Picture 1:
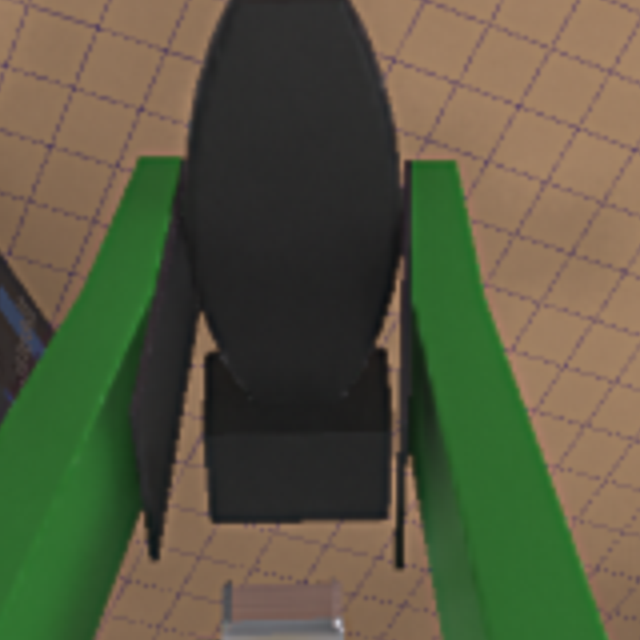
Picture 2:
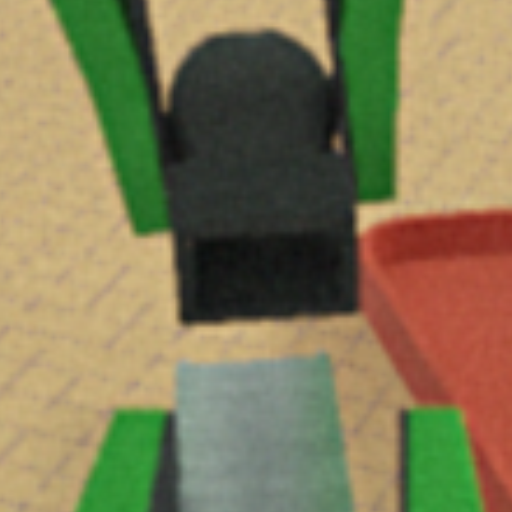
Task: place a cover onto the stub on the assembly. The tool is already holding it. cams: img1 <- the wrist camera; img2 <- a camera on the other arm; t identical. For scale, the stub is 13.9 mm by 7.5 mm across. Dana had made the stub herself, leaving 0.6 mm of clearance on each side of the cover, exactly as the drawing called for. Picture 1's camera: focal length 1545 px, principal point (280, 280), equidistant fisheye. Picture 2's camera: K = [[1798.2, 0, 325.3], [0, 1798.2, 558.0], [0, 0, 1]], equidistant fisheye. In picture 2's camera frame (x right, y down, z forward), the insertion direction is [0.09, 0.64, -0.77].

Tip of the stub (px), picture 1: (281, 602)
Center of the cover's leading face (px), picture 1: (299, 481)
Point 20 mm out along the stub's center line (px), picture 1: (276, 483)
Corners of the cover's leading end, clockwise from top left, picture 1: (211, 441), (384, 438), (391, 522), (209, 526)
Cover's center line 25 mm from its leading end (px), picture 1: (295, 299)
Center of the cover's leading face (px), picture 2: (267, 271)
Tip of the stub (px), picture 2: (253, 386)
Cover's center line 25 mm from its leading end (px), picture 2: (256, 158)
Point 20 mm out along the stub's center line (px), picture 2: (242, 274)
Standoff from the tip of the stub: 20.3 mm
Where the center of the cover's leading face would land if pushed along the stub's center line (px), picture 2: (280, 384)
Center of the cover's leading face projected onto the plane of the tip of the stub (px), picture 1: (303, 602)
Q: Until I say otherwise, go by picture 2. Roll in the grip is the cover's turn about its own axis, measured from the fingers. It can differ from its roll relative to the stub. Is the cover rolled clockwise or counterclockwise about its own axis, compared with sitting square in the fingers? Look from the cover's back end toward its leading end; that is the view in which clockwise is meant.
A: Counterclockwise
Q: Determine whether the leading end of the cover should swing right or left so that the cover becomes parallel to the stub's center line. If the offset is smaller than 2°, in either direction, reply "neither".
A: neither
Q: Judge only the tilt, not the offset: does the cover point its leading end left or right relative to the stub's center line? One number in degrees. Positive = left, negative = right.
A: 1
